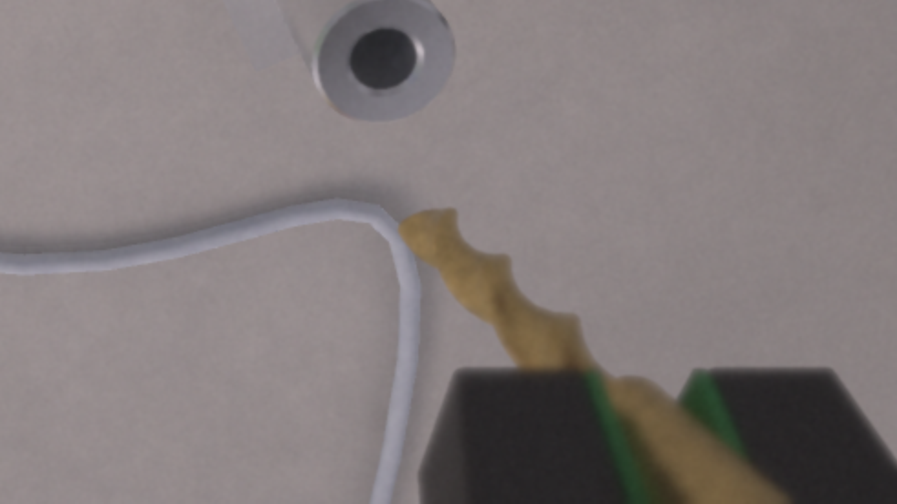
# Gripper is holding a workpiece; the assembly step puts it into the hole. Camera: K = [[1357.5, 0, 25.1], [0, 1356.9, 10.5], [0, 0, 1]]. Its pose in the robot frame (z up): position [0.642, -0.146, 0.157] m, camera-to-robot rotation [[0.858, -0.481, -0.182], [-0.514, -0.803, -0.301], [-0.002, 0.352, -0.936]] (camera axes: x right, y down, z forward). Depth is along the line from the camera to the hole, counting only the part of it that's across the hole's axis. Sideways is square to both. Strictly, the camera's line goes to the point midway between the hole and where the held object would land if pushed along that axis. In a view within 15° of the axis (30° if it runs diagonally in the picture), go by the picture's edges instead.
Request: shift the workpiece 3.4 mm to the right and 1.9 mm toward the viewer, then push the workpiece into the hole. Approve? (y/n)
No. Tilt the workpiece's rear end 7° to the left and 11° away from the viewer, pivoting on its leading end. Then make that move, and slide it straight in.

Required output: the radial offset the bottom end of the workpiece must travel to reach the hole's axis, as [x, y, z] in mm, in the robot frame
[3.4, 2.0, 0.0]

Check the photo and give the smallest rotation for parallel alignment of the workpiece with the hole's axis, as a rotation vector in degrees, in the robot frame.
[12, -7, 0]
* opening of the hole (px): (384, 61)
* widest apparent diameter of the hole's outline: 69 px
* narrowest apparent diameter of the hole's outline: 60 px
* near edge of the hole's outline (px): (369, 34)
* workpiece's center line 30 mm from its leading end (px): (610, 402)
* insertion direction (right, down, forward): [0.00, -0.35, 0.94]
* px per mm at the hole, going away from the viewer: 11.0
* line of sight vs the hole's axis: 27°
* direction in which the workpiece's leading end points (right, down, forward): [0.00, -0.13, 0.99]
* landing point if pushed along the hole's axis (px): (358, 99)
